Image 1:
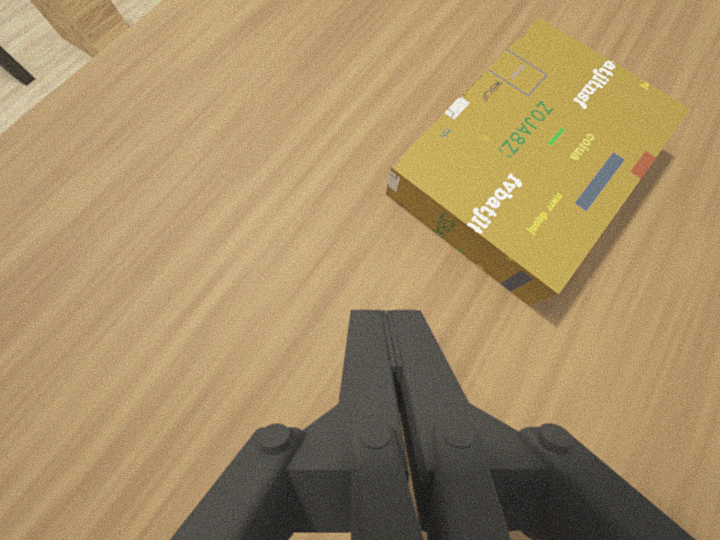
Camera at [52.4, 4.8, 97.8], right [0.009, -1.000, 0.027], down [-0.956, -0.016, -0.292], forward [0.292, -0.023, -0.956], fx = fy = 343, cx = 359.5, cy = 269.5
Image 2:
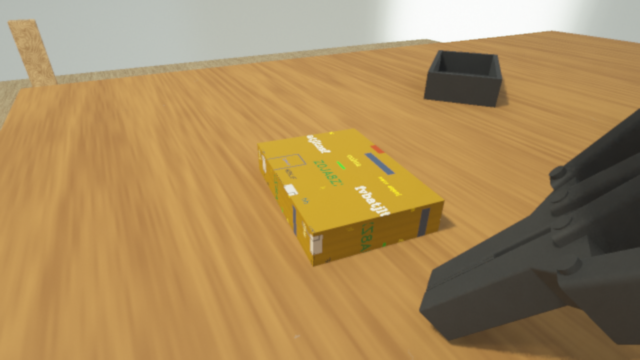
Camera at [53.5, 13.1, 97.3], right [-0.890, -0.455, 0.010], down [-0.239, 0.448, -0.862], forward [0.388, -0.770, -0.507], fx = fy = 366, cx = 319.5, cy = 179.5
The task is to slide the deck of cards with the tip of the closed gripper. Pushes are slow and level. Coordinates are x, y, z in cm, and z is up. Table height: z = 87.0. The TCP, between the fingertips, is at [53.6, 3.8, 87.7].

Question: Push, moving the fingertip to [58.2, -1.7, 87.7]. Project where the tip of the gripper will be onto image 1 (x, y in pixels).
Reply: [547, 196]

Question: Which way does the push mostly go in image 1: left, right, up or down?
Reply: right

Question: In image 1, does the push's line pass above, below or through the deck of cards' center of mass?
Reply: Below it

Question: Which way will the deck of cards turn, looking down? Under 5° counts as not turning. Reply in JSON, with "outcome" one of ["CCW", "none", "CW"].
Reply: {"outcome": "CCW"}
